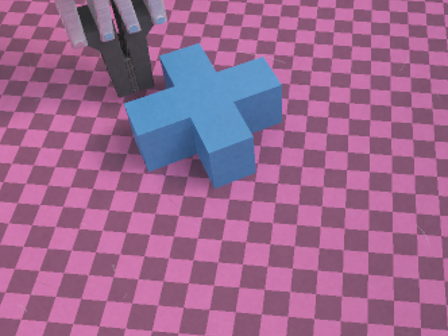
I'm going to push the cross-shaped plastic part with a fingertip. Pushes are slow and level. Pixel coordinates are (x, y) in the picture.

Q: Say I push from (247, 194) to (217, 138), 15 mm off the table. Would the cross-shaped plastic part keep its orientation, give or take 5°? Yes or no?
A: Yes
